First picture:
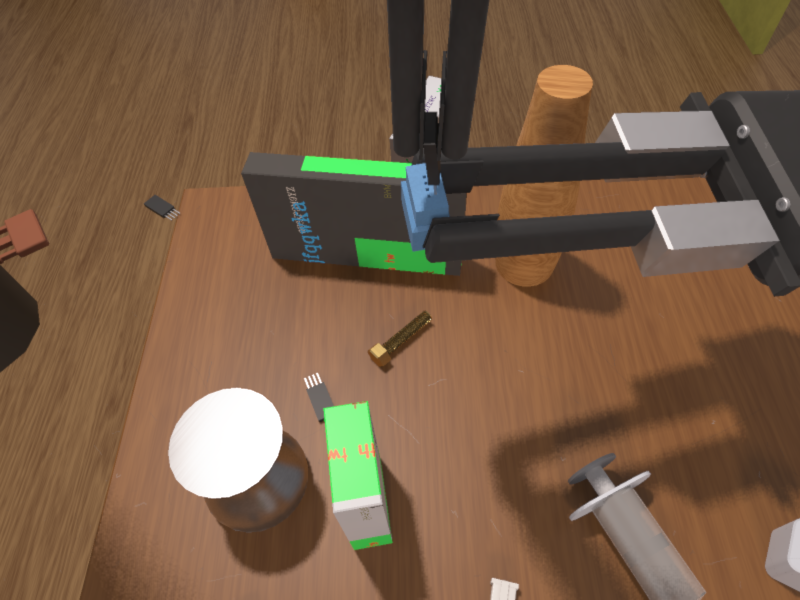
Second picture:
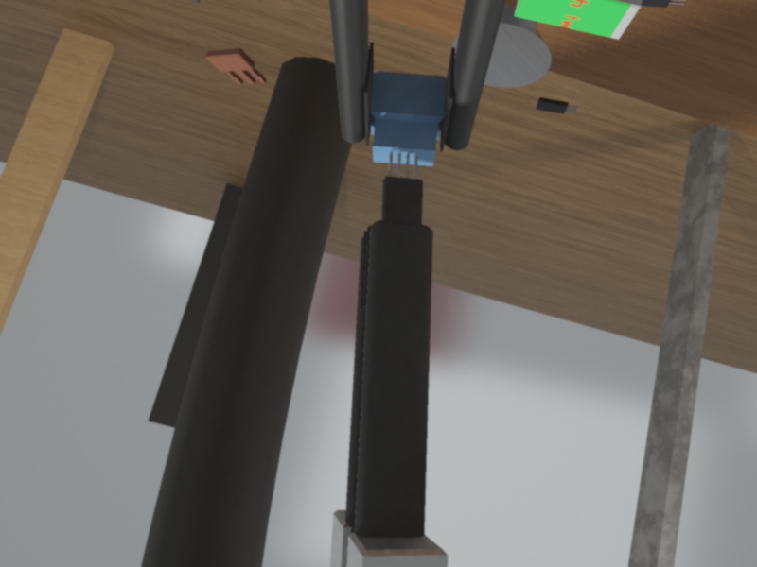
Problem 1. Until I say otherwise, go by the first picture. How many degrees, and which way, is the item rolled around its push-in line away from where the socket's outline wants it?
14° clockwise.
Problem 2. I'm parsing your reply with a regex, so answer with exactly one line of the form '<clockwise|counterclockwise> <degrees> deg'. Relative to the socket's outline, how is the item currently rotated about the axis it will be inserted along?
clockwise 14 deg
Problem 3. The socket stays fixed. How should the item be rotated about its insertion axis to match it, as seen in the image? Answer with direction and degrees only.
counterclockwise 14 degrees
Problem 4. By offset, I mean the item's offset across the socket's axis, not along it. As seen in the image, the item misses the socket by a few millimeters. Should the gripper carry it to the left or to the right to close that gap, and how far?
To the left, 3 mm
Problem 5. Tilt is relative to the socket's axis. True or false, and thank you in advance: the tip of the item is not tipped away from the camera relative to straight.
False
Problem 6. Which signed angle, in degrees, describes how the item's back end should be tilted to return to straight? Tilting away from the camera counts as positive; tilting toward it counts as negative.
+4°
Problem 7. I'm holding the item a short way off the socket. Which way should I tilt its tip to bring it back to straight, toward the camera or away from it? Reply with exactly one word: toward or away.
toward
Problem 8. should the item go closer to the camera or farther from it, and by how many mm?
closer to the camera, 1 mm
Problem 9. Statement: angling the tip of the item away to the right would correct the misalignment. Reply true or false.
false
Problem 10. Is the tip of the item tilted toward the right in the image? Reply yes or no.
yes
